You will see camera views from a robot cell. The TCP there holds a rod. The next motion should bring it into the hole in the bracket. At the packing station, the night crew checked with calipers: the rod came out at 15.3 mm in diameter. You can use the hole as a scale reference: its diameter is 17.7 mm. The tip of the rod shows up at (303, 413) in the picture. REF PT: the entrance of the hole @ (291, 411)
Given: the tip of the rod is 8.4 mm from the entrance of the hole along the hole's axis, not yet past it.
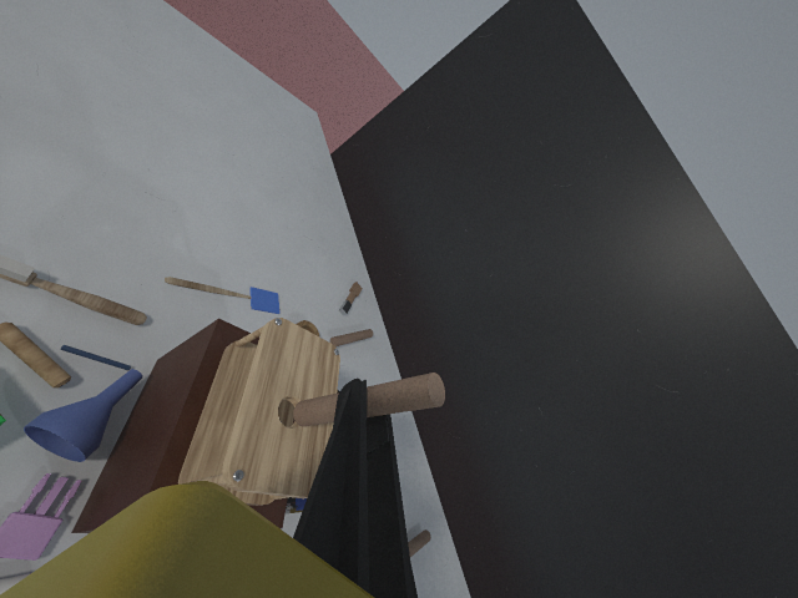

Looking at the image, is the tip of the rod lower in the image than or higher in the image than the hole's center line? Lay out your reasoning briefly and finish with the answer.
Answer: Leading end at (303, 413), hole at (291, 411)
Gap along the axis ≈ 8.4 mm
Pushed straight in, it lands at (295, 416)
Its miss has a component of 5.7 px down in the image
Scale that way ≈ 1.66 px/mm
Offset = 5.7 / 1.66 = 3.4 mm
Answer: Lower
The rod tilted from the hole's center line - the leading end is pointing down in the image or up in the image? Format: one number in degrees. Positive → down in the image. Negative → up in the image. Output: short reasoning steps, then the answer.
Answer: Leading end at (303, 413)
50 mm back along its center line: (364, 402)
If it were straight, that would be at (365, 392)
The difference has a component of 8.9 px down in the image
At about 1.94 px/mm, that's 8.9 / 1.94 = 4.6 mm
Its rear end leans asin(4.6 / 50) = 5° that way, so its leading end points up in the image
Answer: -5
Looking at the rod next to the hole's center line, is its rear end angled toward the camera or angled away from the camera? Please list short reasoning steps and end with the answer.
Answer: If it were straight, the rod would be seen about 40° from end-on
It's seen about 38° from end-on
Its rear end leans 40 - 38 = 2° toward the camera, so its leading end points away from the camera
Answer: Toward
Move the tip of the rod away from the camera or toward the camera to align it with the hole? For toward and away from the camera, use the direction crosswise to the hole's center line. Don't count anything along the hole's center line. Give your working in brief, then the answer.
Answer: Leading end at (303, 413), hole at (291, 411)
Gap along the axis ≈ 8.4 mm
Pushed straight in, it lands at (295, 416)
Its miss has a component of 2.2 px away from the camera
Scale that way ≈ 1.36 px/mm
Offset = 2.2 / 1.36 = 1.6 mm
Answer: Toward
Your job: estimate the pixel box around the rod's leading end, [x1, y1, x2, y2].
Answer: [293, 400, 313, 426]
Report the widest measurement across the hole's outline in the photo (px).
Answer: 30 px
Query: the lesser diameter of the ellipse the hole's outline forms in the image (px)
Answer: 24 px
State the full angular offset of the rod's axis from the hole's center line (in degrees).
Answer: 6°
